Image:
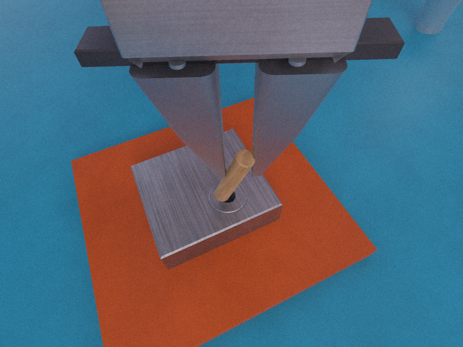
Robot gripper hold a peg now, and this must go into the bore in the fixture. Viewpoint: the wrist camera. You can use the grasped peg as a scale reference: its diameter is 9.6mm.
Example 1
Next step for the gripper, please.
Tilt the peg's back end 15 deg to the left and 12 deg away from the viewer, pivoting on its lower end. Shift the peg 3.8 mm to the right and 3.7 mm away from the viewer. Then push it straight in.
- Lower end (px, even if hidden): (221, 194)
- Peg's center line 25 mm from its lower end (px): (231, 179)
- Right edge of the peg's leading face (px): (228, 194)
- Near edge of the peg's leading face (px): (222, 200)
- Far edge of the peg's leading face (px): (221, 188)
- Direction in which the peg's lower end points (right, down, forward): [-0.25, 0.40, 0.88]
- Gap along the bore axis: 7.8 mm
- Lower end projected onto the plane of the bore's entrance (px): (222, 200)
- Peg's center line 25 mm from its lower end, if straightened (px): (219, 172)
